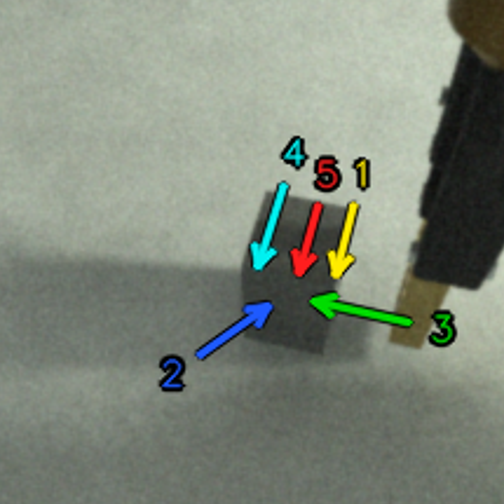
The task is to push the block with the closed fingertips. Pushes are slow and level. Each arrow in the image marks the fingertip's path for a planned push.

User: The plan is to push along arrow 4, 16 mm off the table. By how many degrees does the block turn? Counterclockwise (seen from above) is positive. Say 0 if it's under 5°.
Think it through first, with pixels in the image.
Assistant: The push goes from [283, 185] to [258, 266].
In the image, it goes mostly down.
The center of mass is at [296, 277]. Projected to the push's height, it's at [295, 283].
The push's line passes left of the center of mass.
Pushing down, left of the center of mass, turns it counterclockwise.
Answer: 42
